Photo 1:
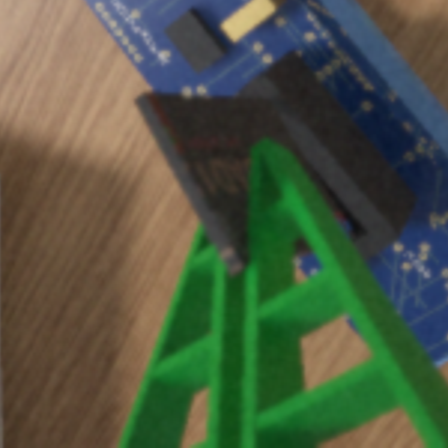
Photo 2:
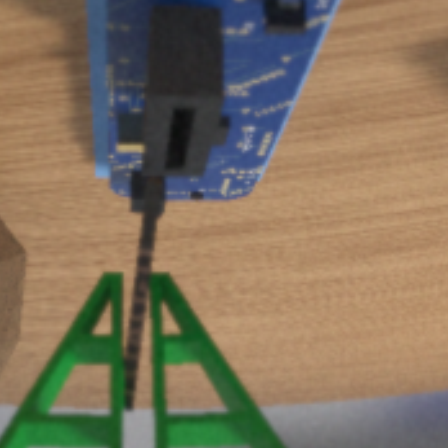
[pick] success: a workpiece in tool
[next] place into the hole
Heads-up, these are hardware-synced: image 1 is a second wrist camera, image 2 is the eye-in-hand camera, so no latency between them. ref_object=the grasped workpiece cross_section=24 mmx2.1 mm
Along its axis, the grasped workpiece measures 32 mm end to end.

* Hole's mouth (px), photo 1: (308, 175)
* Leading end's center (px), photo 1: (306, 170)
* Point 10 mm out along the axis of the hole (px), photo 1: (286, 203)
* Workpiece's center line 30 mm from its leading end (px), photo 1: (194, 181)
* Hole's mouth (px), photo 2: (178, 141)
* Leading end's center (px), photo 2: (155, 179)
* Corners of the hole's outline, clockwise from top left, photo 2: (173, 107), (196, 107), (183, 170), (163, 169)
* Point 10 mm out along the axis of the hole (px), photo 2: (178, 206)
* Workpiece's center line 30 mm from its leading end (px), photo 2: (130, 375)
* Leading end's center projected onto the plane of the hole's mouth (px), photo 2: (156, 144)
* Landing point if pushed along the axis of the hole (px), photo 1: (317, 156)
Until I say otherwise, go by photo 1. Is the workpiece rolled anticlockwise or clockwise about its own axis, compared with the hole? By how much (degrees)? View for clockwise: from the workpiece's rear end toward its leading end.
Anticlockwise, 1°
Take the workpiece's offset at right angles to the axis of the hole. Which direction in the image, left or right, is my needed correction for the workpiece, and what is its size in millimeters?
Left, 1 mm
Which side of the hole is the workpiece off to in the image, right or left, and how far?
Right, 1 mm
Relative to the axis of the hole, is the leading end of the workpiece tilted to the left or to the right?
Right
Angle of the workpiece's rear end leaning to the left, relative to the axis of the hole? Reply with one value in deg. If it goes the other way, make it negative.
+9
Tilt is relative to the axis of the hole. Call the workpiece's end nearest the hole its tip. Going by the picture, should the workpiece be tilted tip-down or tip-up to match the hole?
tip-up
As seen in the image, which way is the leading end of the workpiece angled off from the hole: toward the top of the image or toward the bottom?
bottom
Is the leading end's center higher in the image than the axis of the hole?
Yes
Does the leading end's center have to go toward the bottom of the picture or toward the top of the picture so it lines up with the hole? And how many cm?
Down, 0.3 cm
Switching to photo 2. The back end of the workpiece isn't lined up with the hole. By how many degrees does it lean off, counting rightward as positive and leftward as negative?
-6°
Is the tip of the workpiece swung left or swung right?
It's swung right.
